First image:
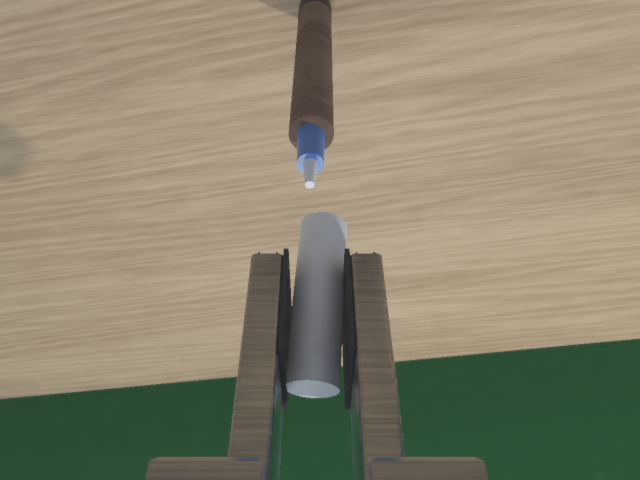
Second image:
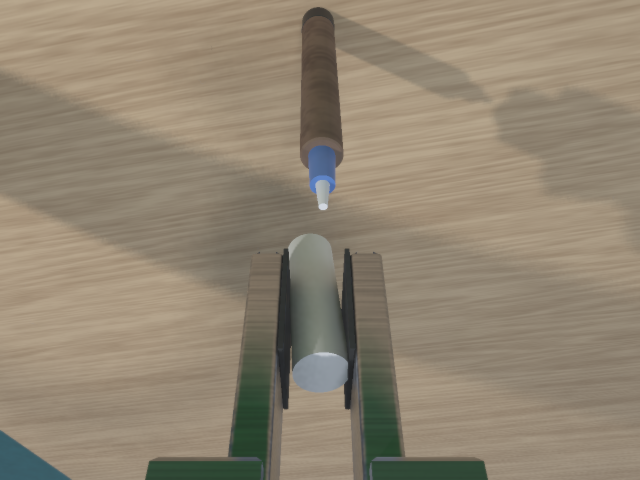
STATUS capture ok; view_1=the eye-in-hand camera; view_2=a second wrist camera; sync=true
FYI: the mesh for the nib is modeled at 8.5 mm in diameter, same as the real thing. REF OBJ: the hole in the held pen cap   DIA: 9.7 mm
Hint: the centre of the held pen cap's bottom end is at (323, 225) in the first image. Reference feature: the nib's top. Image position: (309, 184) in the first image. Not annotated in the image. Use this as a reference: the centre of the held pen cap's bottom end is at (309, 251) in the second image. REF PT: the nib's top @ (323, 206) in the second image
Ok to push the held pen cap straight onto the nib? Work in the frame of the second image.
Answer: No. Swing the held pen cap's tail end 3° to the left and 12° away from the viewer, pivoting on its leading end. Shift the held pen cap 4 mm to the right and 1 mm toward the viewer. Then push it straight on.
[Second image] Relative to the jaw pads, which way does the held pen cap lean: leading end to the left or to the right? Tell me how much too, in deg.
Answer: Left, 4°
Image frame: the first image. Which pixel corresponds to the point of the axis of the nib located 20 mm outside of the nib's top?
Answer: (308, 236)
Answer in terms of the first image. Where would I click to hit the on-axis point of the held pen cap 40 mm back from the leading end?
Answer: (312, 383)
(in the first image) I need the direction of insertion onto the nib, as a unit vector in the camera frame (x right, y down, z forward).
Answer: [0.01, -0.71, 0.71]
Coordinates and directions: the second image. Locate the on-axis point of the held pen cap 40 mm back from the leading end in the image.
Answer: (321, 368)
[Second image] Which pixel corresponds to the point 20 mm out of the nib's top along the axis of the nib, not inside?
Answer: (324, 259)
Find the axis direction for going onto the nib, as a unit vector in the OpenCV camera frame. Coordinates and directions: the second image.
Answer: [-0.01, -0.72, 0.70]
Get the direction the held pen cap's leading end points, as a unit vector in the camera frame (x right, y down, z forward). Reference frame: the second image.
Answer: [-0.07, -0.56, 0.82]
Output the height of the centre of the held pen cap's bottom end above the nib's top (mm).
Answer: 16 mm
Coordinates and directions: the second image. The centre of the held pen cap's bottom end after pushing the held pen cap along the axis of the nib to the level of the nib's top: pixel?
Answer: (309, 208)
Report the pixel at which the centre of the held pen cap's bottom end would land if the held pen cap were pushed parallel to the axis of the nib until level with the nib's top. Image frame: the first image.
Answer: (323, 183)
